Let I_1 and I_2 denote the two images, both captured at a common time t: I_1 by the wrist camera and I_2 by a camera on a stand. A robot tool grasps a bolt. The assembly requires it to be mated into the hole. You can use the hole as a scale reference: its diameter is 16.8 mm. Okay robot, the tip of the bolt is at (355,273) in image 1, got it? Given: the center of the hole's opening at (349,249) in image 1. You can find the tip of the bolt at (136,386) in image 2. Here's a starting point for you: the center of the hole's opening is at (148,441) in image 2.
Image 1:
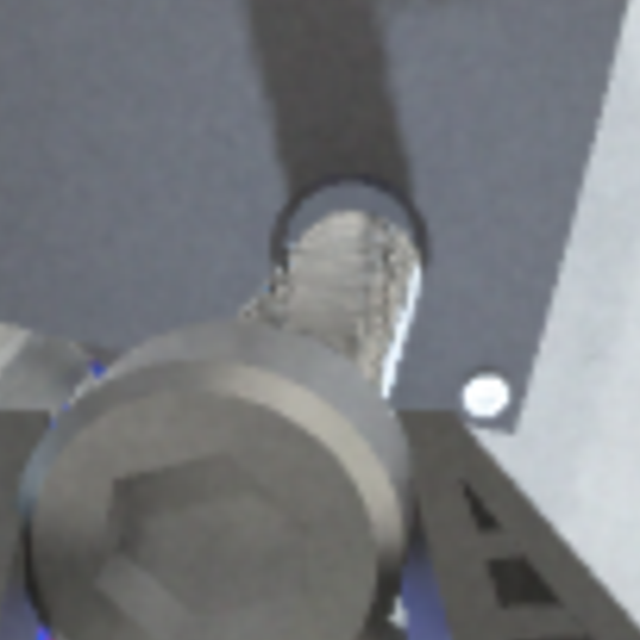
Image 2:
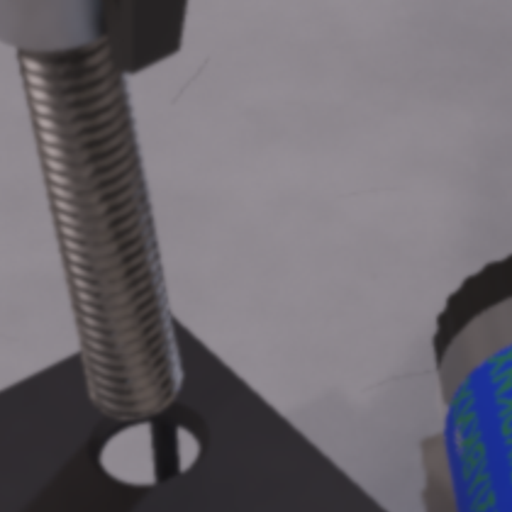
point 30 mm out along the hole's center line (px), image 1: (342,330)
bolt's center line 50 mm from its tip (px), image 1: (306,365)
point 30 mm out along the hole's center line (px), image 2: (137,304)
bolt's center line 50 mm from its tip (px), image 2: (96,180)
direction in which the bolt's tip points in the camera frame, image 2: [0.03, 0.78, 0.62]
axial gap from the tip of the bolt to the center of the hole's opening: 12 mm
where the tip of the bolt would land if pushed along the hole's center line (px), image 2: (141,441)
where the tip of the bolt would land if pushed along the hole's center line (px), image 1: (357,243)
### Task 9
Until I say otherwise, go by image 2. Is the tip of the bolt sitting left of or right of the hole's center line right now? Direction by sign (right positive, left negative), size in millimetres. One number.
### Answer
-1
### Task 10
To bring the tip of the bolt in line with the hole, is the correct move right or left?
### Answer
right
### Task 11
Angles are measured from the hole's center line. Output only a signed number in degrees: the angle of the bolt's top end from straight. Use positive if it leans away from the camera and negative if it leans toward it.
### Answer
-9
